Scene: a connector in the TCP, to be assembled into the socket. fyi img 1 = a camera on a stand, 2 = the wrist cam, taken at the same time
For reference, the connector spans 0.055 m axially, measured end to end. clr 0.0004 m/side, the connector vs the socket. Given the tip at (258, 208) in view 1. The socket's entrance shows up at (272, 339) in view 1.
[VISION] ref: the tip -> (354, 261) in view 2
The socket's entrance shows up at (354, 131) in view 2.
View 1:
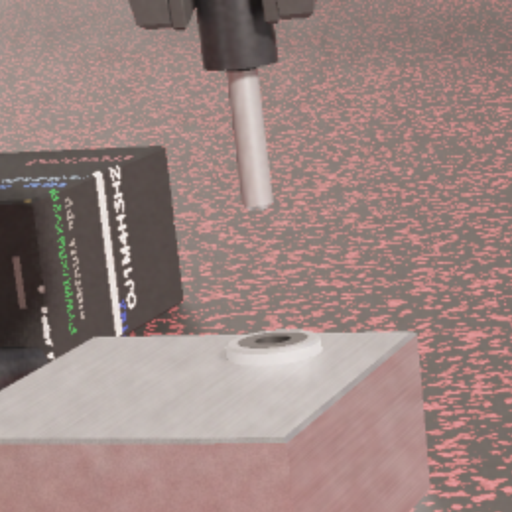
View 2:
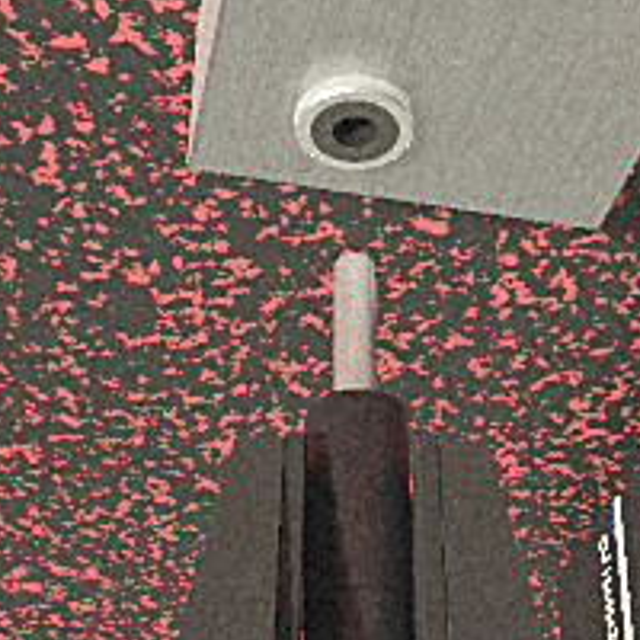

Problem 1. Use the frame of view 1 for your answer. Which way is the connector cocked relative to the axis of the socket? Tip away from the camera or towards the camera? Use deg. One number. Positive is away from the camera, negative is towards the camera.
0
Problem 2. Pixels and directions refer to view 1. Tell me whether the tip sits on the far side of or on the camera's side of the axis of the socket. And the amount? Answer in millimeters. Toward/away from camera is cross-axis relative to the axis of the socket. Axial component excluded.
Camera's side, 1 mm
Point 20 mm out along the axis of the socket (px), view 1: (256, 186)
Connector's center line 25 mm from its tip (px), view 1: (234, 7)
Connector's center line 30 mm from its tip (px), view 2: (357, 532)
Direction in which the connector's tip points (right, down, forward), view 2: [0.00, -0.86, 0.51]
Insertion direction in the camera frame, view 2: [0.01, -0.86, 0.51]
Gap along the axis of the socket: 17 mm
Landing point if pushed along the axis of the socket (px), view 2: (354, 127)
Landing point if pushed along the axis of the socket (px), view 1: (272, 341)
